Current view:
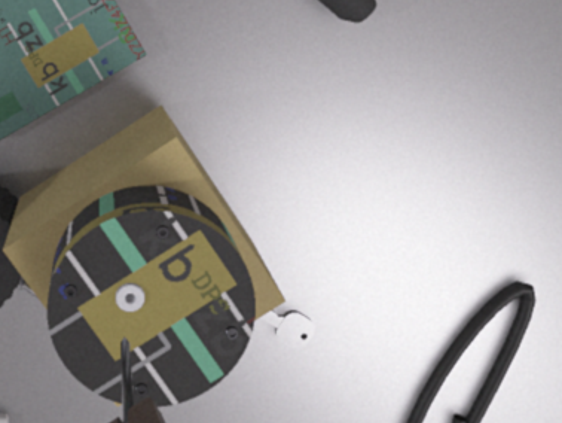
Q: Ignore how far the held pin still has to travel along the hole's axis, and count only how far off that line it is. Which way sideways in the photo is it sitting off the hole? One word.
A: left
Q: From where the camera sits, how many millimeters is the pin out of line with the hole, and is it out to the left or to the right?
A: 3.1 mm, to the left
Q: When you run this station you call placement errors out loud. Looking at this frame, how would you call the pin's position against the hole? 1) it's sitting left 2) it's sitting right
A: 1
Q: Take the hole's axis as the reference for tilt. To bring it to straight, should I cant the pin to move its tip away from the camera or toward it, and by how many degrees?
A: Tip toward the camera, 7.1°
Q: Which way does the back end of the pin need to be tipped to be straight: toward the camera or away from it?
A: The back end needs to be tipped away from the camera.
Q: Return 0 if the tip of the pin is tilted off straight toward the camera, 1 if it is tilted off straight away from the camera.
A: 1
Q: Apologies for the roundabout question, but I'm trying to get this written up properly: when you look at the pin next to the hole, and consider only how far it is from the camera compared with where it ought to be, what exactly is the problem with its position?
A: It's too far from the camera
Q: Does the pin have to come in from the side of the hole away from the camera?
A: Yes
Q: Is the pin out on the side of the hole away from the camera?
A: Yes
